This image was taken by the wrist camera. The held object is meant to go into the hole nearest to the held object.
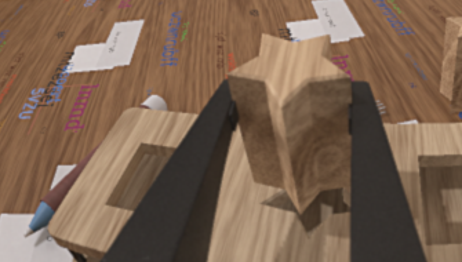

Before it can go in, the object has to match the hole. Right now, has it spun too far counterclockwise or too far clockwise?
counterclockwise

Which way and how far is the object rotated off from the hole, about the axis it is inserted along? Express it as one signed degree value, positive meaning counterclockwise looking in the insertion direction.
+2.5°

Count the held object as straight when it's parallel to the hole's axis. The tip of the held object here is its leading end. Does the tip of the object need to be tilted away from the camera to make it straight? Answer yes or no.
no

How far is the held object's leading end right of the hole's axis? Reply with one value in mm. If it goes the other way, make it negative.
-3
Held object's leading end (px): [304, 173]
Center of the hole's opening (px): [315, 194]
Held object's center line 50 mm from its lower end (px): [291, 75]
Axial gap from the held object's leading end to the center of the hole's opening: 13 mm
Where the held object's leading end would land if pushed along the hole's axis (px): [307, 194]
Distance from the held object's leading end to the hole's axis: 3 mm
